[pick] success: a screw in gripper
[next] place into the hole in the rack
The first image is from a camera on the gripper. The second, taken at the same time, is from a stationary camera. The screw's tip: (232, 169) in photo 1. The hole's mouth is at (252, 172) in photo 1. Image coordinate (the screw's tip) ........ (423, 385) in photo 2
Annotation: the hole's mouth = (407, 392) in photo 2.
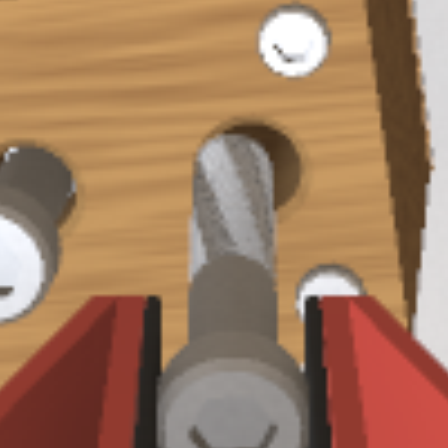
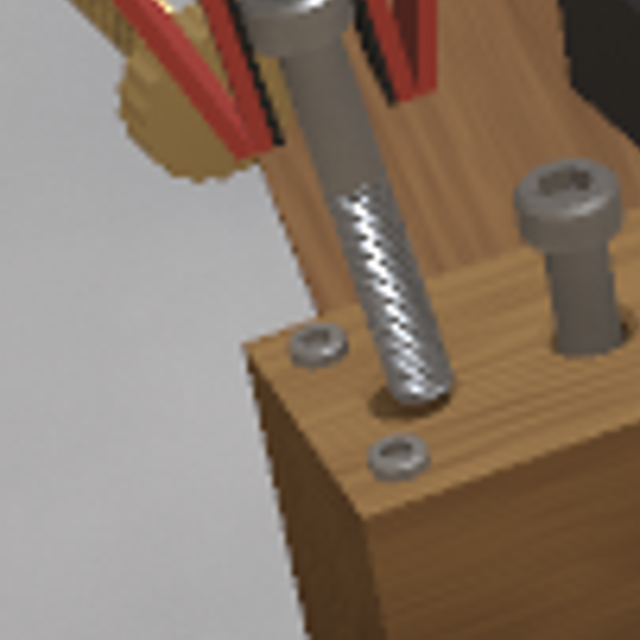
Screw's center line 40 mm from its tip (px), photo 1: (232, 424)
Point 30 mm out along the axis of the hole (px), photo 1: (203, 327)
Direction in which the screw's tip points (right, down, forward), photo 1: [0.00, -0.31, 0.95]
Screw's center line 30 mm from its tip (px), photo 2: (325, 95)
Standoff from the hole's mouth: 0.5 mm
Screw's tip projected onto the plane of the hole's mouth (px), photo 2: (424, 390)
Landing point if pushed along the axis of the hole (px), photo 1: (233, 167)
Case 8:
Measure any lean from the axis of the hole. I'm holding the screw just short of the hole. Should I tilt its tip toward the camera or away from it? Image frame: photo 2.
Away from the camera.
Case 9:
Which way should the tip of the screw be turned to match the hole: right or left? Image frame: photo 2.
Left
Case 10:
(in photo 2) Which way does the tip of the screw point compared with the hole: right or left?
Right
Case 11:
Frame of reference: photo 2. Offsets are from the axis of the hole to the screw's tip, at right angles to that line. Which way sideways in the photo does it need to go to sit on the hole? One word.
left
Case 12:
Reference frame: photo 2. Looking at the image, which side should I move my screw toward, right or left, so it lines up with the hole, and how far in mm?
Left, 1.5 mm
